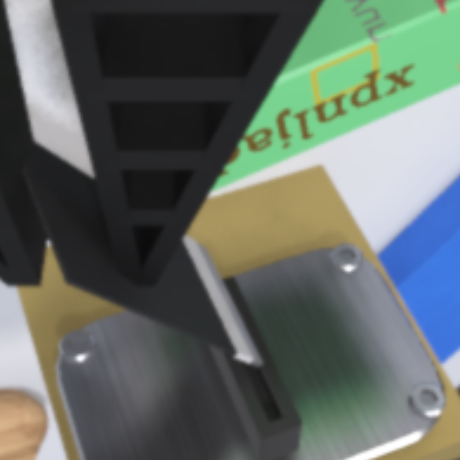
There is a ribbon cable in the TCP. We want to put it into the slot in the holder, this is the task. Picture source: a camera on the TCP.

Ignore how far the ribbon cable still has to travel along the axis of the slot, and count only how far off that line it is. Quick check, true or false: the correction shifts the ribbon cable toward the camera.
True

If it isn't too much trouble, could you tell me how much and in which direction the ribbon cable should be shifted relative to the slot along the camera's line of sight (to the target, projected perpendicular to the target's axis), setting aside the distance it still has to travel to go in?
9 mm toward the camera

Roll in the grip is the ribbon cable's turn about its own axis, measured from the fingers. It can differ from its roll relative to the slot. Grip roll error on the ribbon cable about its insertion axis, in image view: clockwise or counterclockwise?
counterclockwise

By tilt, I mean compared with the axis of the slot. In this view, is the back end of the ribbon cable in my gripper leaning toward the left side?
Yes

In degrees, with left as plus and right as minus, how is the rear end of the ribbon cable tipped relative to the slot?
+25°

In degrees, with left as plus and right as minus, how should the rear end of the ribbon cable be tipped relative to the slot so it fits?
-25°

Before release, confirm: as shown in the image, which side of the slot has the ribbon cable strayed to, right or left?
Left

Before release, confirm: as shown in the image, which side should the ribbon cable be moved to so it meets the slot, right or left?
Right

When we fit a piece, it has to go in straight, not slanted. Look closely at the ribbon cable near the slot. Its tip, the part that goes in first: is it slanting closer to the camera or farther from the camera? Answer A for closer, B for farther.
B
